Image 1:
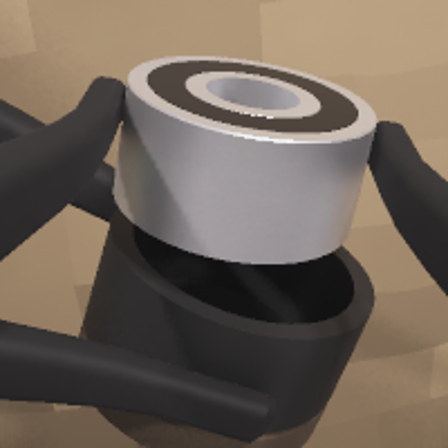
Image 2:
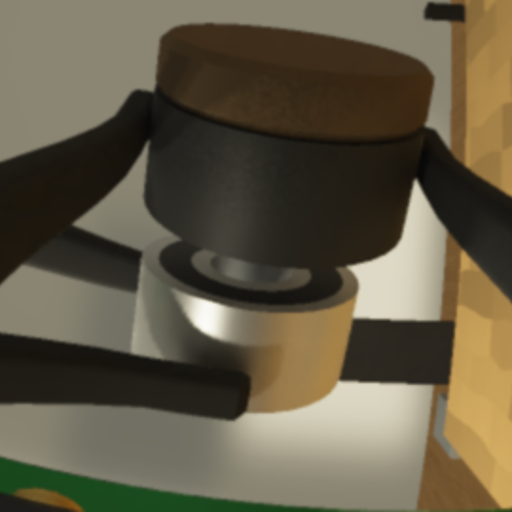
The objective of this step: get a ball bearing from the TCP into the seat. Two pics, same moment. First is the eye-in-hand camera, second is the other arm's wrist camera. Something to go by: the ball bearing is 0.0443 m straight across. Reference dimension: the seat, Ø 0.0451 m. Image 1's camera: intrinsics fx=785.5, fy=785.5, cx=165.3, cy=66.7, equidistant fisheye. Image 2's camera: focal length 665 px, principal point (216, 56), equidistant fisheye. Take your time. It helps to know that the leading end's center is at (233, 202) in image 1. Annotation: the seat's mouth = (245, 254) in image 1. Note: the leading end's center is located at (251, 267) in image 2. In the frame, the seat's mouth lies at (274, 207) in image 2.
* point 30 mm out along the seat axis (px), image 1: (295, 114)
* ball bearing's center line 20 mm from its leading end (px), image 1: (252, 100)
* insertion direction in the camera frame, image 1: [-0.26, 0.92, 0.27]
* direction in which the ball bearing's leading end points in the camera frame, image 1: [-0.14, 0.95, 0.28]
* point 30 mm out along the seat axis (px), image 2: (253, 328)
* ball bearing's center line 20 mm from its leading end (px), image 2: (237, 352)
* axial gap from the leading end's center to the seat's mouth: 11.3 mm
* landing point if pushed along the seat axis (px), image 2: (259, 216)
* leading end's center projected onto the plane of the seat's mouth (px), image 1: (215, 253)

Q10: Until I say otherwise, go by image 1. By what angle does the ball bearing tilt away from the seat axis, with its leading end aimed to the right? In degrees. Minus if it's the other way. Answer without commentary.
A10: 7

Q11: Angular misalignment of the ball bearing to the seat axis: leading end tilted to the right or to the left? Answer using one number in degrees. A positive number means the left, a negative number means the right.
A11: -7

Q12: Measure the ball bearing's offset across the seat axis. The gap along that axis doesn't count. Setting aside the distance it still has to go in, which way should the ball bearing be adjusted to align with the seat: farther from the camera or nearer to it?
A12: Farther

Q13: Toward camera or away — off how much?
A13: 3.9 mm toward the camera.

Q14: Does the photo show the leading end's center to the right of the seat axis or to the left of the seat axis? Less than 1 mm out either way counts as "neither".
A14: left

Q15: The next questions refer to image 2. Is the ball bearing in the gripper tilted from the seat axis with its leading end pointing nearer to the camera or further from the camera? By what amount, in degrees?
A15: further, 7°

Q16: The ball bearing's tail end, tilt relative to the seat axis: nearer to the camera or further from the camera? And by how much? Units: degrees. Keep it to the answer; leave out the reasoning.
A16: nearer, 7°
